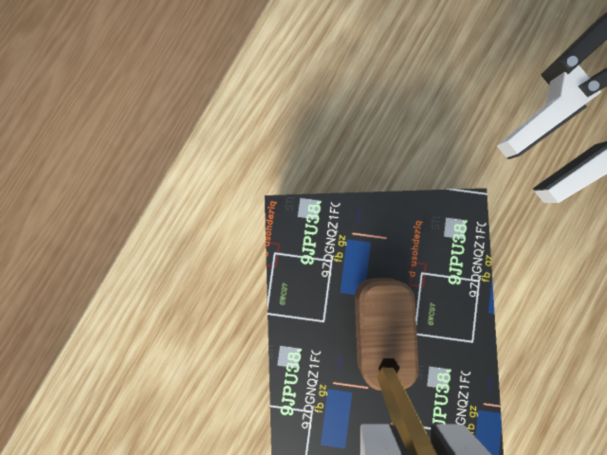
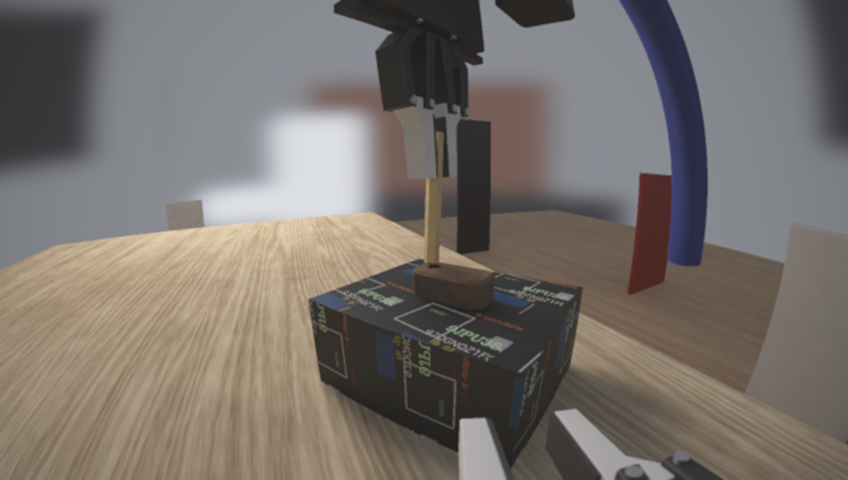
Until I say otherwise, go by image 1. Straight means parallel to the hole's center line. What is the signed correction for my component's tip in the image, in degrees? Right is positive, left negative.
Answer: -5°

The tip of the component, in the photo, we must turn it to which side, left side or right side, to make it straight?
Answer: left

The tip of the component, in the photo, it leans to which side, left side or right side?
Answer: right

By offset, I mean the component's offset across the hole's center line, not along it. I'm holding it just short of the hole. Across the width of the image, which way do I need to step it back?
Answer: To the right.

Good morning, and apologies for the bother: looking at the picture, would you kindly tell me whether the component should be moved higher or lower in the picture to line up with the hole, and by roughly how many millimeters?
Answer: Higher, by 3.1 mm

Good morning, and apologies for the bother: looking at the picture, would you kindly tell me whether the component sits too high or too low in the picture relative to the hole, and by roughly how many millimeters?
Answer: Too low, by 3.1 mm

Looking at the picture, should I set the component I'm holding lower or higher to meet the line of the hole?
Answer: higher
